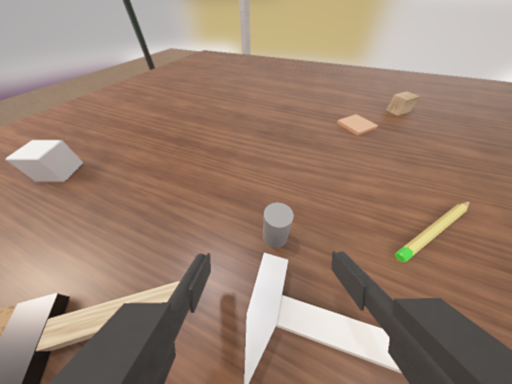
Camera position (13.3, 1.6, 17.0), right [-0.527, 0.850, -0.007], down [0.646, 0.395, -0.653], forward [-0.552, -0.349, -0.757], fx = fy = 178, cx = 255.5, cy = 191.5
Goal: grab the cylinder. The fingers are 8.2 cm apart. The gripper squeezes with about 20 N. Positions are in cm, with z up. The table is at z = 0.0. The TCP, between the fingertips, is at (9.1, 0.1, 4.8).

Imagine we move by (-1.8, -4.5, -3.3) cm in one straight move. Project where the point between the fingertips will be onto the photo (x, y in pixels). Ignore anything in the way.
(237, 232)

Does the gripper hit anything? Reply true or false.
true
